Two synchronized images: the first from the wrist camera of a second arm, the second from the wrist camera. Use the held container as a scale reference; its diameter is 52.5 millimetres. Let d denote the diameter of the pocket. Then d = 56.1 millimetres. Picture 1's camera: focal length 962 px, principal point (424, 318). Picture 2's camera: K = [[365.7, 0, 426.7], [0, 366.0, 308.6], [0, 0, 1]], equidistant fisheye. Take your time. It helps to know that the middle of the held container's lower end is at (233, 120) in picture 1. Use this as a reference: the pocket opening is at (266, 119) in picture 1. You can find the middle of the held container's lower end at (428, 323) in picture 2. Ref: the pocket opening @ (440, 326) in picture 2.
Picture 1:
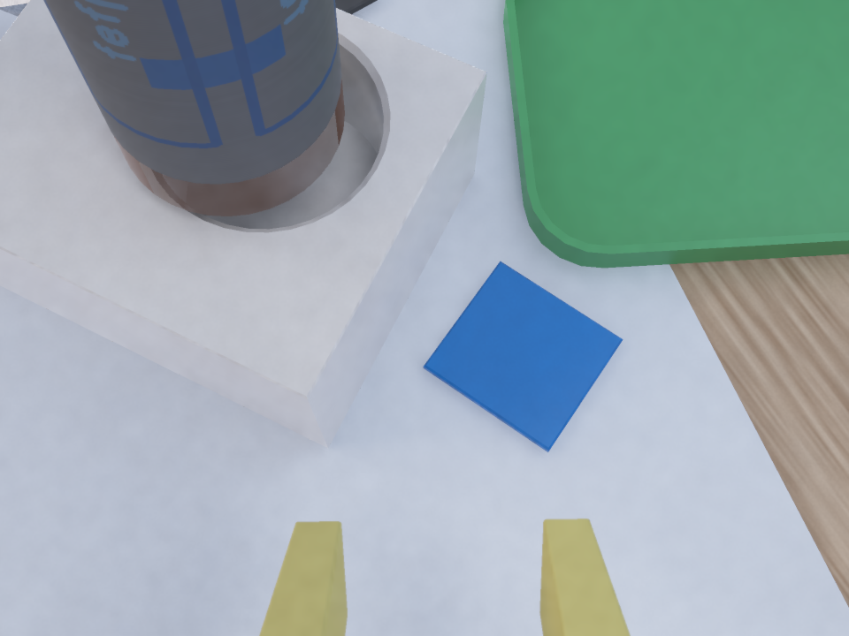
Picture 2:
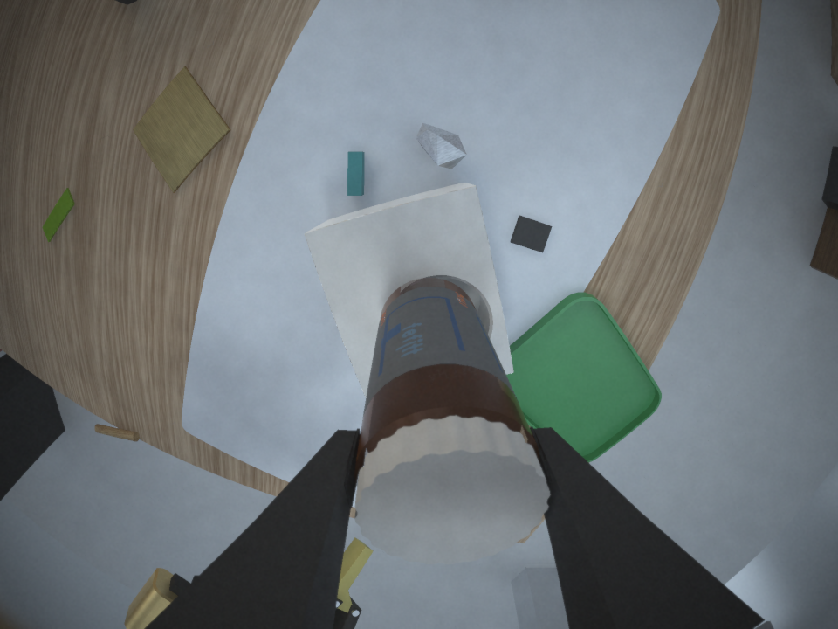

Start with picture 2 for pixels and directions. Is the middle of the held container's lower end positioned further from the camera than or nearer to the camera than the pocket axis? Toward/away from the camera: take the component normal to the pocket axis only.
Nearer

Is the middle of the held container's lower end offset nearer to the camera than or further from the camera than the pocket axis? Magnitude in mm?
Nearer, 4 mm

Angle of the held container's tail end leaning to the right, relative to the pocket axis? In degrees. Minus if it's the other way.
+2
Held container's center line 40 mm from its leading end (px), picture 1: (201, 8)
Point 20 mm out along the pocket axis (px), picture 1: (253, 71)
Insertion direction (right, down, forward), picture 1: [-0.01, 0.33, 0.94]
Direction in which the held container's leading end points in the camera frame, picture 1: [-0.03, 0.36, 0.93]
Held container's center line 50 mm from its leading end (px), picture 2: (434, 370)
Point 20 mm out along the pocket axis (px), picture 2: (442, 343)
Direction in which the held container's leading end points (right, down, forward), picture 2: [-0.05, -0.36, 0.93]
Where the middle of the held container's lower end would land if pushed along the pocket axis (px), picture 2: (428, 320)
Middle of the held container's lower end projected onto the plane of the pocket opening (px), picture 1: (236, 128)

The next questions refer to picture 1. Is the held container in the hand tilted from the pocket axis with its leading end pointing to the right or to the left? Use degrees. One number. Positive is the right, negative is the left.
-2

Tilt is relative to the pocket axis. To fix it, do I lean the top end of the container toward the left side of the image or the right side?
Left side
